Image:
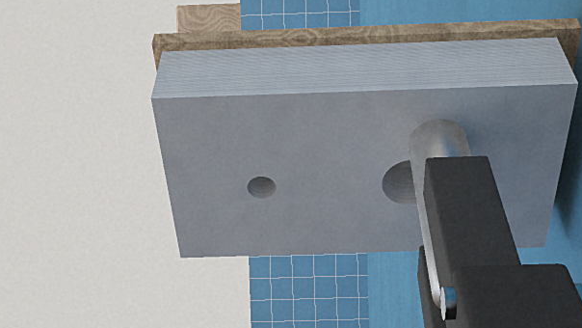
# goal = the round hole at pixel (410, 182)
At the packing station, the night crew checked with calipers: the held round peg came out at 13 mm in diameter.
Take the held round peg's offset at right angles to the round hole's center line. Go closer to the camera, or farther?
Farther.
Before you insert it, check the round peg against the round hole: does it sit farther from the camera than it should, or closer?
Closer
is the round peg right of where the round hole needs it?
yes
